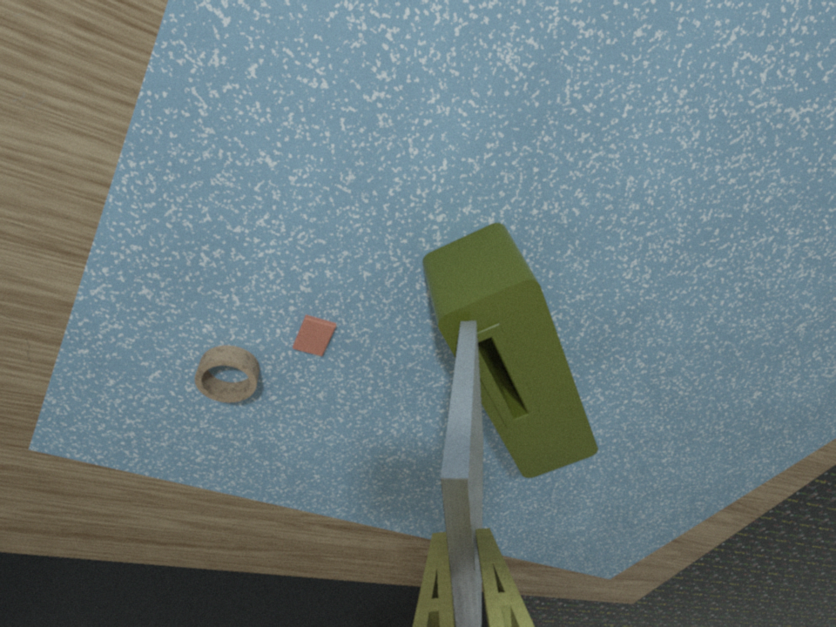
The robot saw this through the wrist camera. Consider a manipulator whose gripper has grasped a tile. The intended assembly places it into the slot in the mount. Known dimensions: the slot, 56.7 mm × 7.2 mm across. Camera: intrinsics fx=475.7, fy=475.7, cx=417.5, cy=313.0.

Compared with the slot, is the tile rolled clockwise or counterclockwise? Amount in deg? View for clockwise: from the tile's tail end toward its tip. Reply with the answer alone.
19° clockwise
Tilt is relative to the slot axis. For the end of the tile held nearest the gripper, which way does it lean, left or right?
left
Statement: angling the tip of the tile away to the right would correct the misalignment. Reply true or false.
false
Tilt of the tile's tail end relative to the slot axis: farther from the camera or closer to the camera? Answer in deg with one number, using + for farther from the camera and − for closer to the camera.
-19
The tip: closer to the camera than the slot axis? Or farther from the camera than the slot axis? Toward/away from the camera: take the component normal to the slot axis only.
closer
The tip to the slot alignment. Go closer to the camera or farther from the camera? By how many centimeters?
1.71 cm farther
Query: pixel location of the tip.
[472, 381]
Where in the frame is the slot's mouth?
[503, 382]
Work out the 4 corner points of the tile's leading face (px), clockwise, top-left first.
[460, 321], [476, 320], [483, 437], [469, 437]
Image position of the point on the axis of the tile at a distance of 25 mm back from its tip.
[470, 415]
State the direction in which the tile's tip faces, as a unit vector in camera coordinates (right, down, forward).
[0.13, -0.37, 0.92]
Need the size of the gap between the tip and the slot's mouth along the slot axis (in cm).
0.98
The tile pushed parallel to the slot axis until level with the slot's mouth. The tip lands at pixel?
[467, 365]
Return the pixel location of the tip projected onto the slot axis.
[509, 398]
